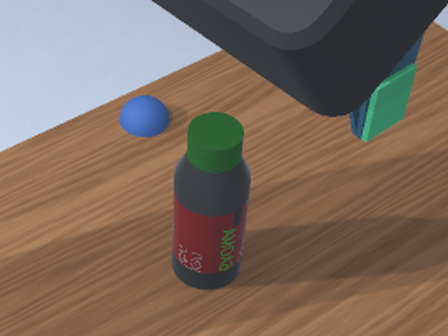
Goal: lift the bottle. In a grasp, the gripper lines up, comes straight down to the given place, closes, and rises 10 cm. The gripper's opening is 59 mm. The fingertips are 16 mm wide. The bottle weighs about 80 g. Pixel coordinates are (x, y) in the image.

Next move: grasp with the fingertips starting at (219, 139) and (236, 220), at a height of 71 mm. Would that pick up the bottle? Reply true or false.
true
